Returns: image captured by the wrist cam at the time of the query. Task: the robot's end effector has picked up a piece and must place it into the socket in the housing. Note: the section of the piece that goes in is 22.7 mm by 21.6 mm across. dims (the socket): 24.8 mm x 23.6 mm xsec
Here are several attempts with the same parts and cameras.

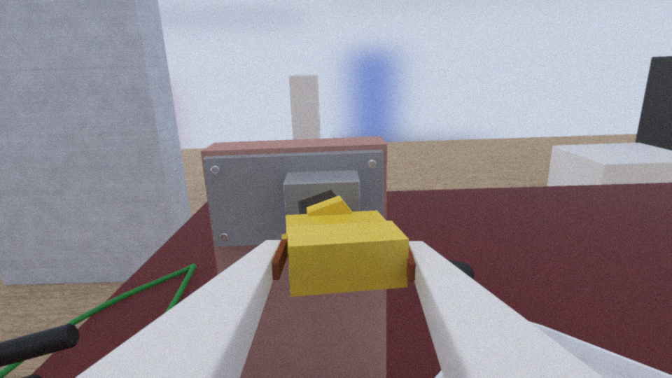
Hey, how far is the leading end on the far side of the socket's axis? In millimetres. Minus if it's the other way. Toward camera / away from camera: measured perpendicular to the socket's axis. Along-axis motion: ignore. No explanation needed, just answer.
-2.2
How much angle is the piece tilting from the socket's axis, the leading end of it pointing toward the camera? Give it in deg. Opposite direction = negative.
-4
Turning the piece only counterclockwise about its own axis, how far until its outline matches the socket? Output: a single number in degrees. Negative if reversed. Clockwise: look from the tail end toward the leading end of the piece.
2
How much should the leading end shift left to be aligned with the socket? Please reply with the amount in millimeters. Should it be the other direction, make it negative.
2.5
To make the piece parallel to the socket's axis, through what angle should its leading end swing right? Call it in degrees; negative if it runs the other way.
7

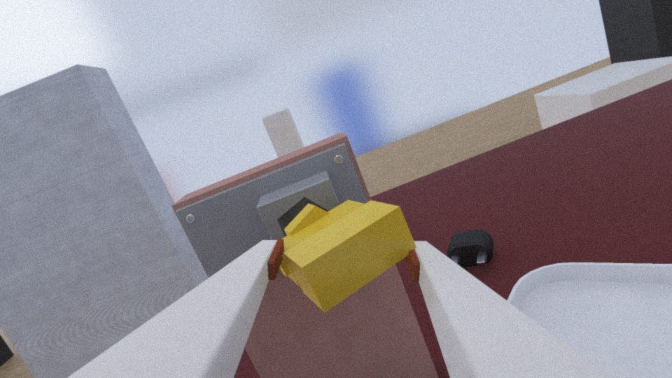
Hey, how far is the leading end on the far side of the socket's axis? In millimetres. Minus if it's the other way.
0.1
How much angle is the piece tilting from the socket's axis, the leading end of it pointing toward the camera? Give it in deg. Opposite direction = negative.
-7
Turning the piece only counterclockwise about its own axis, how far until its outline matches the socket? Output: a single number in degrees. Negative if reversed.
-3
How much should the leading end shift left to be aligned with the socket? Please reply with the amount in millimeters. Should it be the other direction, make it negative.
0.0
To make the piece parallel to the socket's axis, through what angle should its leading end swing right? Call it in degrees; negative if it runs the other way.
20

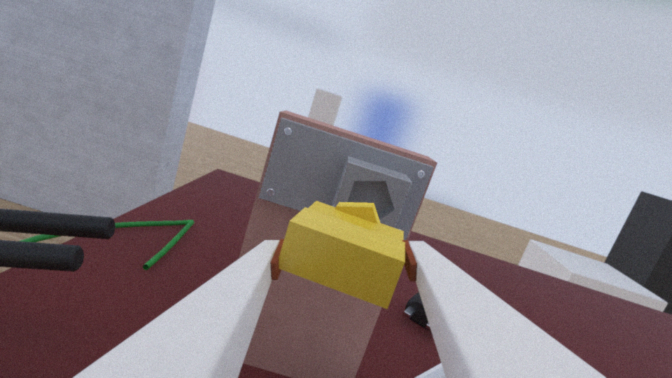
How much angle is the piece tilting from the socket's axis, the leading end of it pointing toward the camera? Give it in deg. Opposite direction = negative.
-4
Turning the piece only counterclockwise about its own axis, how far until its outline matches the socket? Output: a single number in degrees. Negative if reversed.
-1
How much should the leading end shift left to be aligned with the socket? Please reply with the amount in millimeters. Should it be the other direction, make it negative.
-6.6
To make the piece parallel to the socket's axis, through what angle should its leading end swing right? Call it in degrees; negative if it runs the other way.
-8

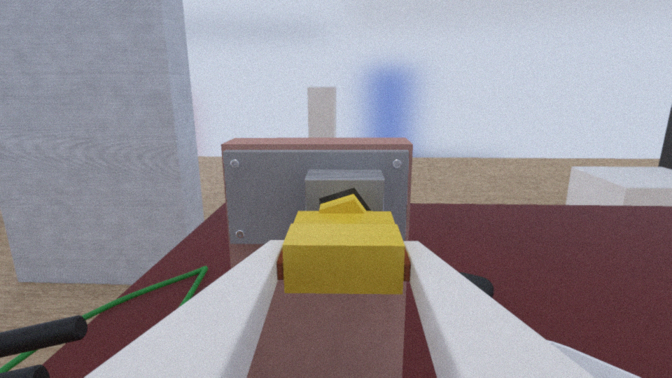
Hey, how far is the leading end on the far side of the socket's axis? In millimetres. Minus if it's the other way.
0.0
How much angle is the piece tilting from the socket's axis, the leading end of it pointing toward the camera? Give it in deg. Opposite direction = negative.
0
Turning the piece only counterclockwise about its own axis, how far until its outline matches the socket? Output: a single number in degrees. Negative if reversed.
0
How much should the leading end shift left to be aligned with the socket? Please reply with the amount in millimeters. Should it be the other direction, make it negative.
0.0
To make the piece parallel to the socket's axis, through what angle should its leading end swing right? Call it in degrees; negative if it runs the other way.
0

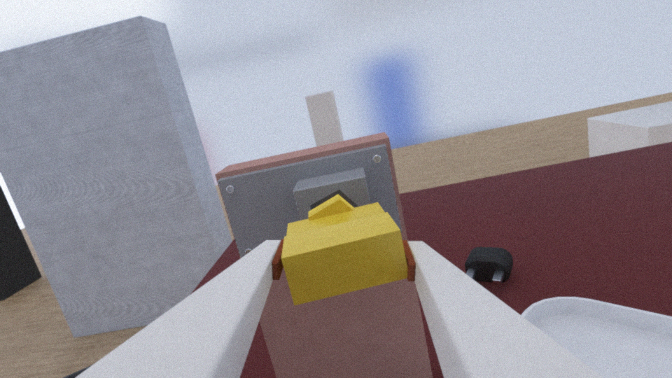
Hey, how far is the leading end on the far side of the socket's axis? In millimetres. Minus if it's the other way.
-3.4
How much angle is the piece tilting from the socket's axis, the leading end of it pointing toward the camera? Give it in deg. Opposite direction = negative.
-2
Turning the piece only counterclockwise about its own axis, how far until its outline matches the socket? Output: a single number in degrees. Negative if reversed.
0
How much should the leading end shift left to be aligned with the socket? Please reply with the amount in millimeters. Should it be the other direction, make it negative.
-0.8
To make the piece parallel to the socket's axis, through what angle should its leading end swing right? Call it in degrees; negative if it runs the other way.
6

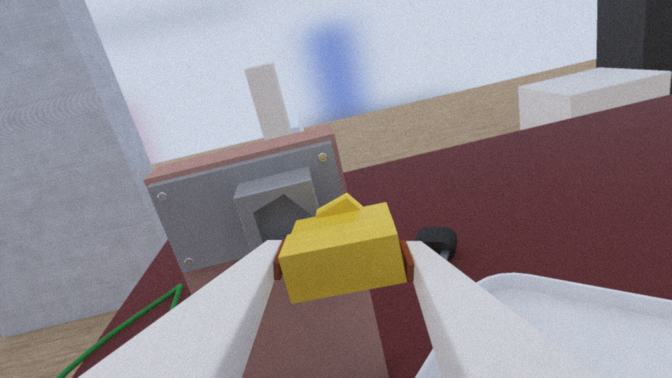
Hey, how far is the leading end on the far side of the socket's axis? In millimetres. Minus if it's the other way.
-0.3
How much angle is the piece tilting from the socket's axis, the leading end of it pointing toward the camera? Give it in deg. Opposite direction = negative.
-5
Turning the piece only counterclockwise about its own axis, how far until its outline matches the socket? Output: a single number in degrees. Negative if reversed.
0
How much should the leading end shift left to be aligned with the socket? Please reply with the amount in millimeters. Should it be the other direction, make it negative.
26.3
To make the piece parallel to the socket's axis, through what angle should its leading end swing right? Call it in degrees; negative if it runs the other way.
-8

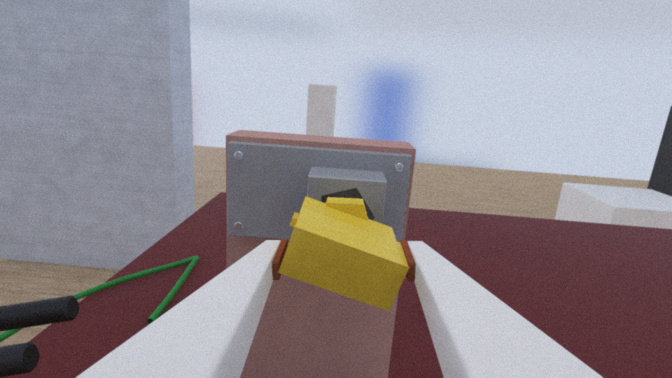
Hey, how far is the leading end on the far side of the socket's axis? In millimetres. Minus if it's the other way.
-0.2
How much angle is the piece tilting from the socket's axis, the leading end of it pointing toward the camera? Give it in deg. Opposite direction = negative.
0
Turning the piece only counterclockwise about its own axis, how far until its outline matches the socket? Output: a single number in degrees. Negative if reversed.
16
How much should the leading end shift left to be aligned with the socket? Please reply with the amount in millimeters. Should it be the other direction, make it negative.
-0.1
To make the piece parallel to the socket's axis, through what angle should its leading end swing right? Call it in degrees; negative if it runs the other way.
0

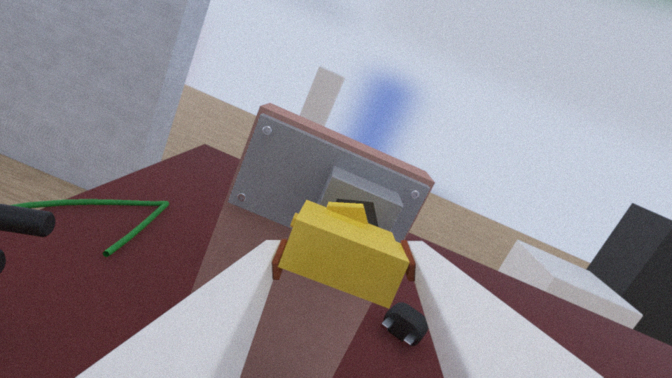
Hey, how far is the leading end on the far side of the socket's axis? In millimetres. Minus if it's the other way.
-1.3
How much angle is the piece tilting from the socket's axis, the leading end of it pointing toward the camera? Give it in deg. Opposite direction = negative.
-6
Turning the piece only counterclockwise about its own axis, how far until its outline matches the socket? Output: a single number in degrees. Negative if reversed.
-3
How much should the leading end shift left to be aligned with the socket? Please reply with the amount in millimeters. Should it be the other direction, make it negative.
-3.5
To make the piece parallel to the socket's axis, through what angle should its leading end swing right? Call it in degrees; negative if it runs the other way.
0
